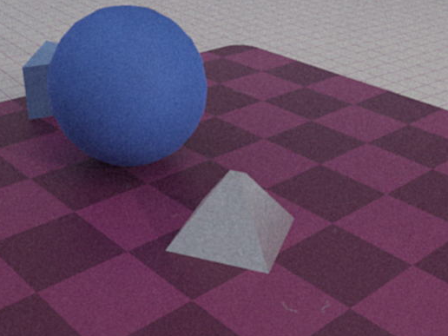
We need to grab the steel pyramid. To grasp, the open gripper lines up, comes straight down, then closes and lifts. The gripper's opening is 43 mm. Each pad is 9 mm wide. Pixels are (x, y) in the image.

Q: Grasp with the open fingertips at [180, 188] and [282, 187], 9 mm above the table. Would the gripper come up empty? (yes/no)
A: yes
